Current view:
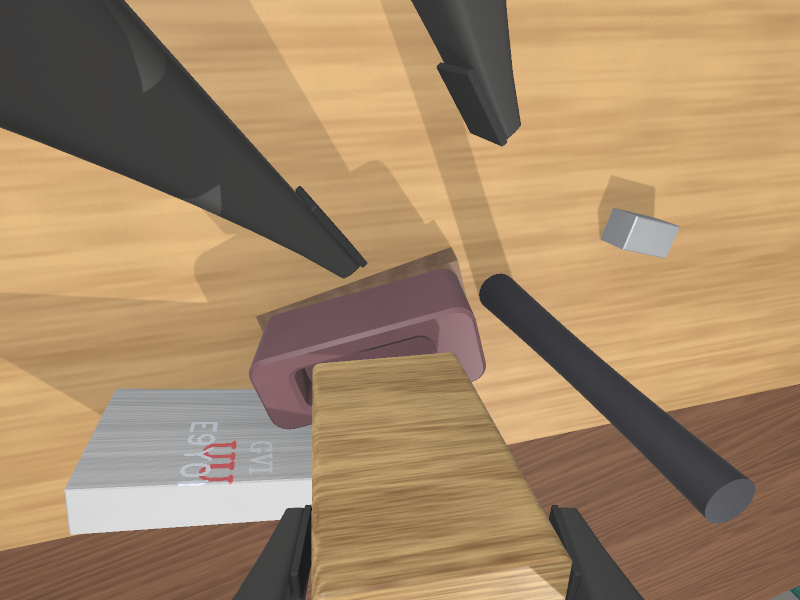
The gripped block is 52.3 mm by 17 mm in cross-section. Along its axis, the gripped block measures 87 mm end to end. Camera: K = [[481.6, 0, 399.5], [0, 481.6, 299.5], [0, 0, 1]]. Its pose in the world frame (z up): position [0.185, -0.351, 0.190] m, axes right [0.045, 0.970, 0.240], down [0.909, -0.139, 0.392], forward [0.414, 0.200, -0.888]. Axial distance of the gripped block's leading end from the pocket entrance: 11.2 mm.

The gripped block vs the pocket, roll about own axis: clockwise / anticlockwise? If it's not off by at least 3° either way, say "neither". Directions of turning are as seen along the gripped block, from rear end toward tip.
Clockwise
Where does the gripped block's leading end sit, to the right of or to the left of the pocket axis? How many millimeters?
Right, 7.6 mm
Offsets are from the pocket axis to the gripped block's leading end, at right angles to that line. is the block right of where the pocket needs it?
yes
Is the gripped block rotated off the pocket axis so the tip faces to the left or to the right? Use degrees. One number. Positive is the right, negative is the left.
-5
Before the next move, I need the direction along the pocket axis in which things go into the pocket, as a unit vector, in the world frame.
[-0.04, 0.17, -0.98]
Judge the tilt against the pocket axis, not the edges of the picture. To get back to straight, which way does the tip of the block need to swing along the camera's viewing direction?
Toward the camera
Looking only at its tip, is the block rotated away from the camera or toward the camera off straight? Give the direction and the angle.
Away from the camera, 4°
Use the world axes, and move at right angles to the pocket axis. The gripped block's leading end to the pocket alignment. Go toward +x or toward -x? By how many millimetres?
+x, 6.6 mm
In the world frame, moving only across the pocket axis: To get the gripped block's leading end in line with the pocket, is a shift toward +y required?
No
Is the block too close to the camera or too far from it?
Too close
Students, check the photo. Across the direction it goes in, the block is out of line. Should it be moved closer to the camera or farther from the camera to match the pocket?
Farther
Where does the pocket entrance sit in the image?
(366, 375)
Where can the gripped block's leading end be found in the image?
(386, 377)
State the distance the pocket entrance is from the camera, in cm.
19.0 cm
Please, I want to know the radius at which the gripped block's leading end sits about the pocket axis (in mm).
10.3 mm
